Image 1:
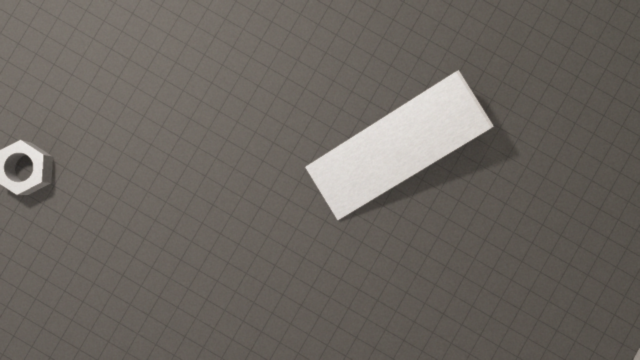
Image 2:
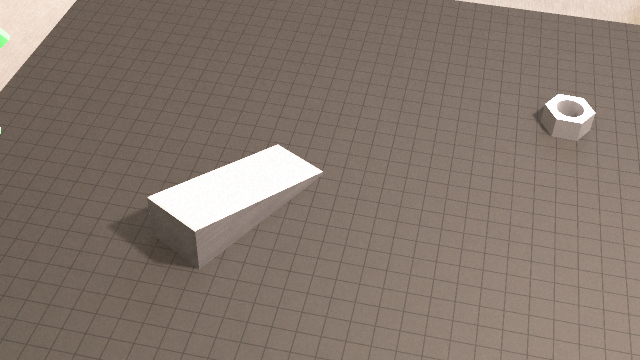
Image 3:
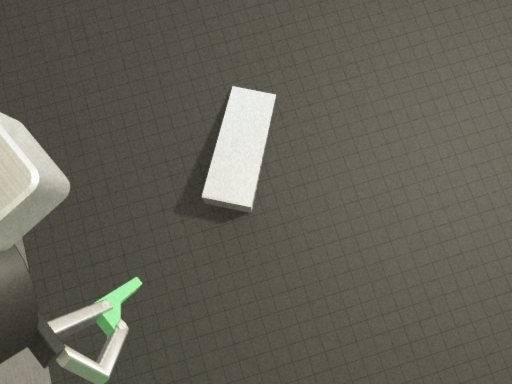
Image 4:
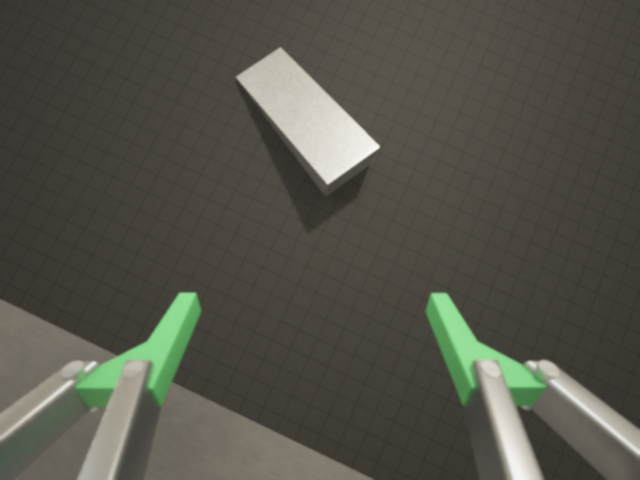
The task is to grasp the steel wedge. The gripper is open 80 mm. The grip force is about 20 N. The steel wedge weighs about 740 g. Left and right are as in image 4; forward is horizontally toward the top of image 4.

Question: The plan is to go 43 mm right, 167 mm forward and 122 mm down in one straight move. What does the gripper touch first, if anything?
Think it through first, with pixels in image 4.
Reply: Path of the gripper's tip: (314, 302) to (367, 76)
Height above the table: 122 mm to 0 mm
After 177 mm, a finger hits the steel wedge at (308, 99).
Answer: The steel wedge
